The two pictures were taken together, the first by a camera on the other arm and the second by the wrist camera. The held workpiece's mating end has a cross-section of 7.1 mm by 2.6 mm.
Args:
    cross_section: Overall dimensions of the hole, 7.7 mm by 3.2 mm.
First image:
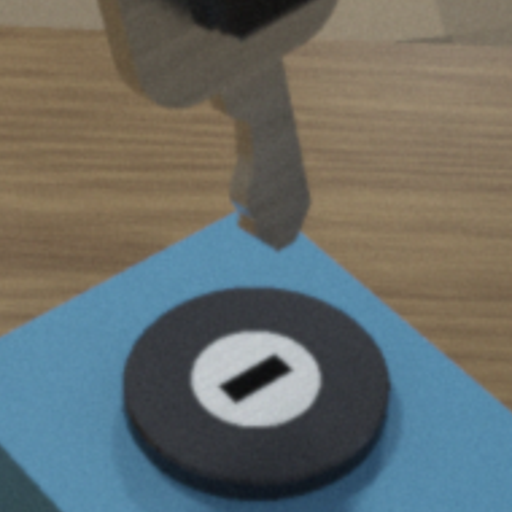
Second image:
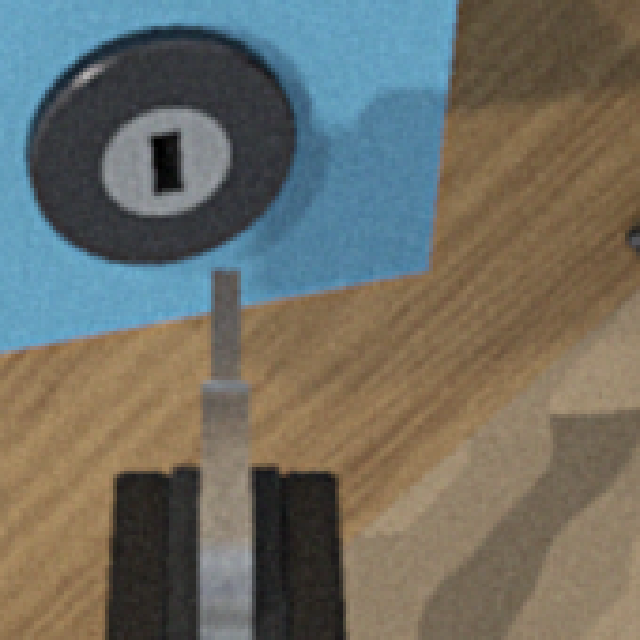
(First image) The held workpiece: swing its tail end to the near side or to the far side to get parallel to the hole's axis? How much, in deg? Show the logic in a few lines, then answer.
If it were straight, the held workpiece would be seen about 47° from end-on
It's seen about 56° from end-on
Its tail end leans 56 - 47 = 9° to the far side, so its tip points to the near side
So: 9 degrees to the near side

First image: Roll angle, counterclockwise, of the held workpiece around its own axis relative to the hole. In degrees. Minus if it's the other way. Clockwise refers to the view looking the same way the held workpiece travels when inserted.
-1

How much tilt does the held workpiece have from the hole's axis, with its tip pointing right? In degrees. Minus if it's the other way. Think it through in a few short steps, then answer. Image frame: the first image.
Tip at x=278, y=241
20 mm back along its center line: x=238, y=54
If it were straight, that would be at x=286, y=70
The difference has a component of 48.8 px left
At about 11.56 px/mm, that's 48.8 / 11.56 = 4.2 mm
Its tail end leans asin(4.2 / 20) = 12° that way, so its tip points right
So: 12
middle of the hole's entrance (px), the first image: x=255, y=378
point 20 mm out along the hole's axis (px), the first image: x=260, y=234
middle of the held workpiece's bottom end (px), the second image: x=225, y=277
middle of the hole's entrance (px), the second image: x=166, y=163
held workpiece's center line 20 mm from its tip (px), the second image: x=225, y=452
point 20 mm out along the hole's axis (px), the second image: x=213, y=293
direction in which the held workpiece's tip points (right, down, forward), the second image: [0.00, -0.78, 0.62]
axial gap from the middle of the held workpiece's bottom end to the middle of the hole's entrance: 19.4 mm
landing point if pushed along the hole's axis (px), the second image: x=178, y=151
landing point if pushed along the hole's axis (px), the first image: x=272, y=381

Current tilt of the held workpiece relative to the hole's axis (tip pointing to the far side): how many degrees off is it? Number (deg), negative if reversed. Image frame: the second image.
-1

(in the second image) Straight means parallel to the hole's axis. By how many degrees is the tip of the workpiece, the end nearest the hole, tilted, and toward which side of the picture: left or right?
15° to the right

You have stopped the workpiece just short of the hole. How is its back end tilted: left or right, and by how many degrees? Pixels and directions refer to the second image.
Left, 15°

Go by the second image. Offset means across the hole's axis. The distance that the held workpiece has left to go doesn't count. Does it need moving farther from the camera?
Yes.

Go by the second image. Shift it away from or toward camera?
Away
